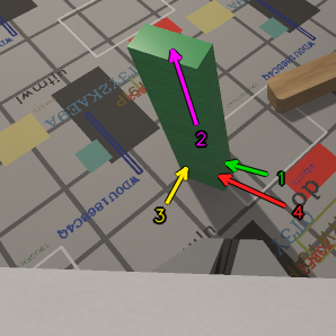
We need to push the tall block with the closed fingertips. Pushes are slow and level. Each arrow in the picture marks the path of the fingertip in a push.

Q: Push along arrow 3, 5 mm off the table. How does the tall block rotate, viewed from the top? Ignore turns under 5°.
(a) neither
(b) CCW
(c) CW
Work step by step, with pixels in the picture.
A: The push goes from (167, 202) to (185, 168).
In the picture, it goes mostly up.
The center of mass is at (194, 127). Projected to the push's height, it's at (207, 171).
The push's line passes left of the center of mass.
Pushing up, left of the center of mass, turns it clockwise.
Answer: c
